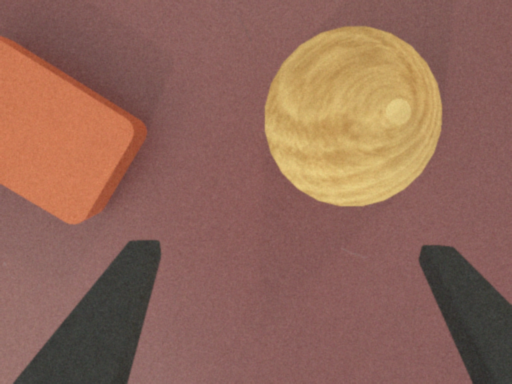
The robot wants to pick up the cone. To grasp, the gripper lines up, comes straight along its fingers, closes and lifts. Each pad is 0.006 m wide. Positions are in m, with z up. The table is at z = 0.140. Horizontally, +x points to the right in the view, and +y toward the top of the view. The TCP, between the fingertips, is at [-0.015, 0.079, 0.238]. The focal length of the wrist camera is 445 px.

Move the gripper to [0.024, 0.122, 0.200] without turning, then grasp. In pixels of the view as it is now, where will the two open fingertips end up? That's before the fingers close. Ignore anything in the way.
[305, 85] and [503, 90]

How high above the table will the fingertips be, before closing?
0.060 m

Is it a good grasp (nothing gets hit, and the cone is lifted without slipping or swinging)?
No

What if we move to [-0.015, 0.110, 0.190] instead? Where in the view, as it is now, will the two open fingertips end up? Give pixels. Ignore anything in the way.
[187, 126] and [371, 130]

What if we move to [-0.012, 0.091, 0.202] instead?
[193, 184] and [390, 188]

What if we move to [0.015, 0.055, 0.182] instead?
[273, 273] and [441, 276]

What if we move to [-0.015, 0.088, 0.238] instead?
[159, 211] and [421, 216]
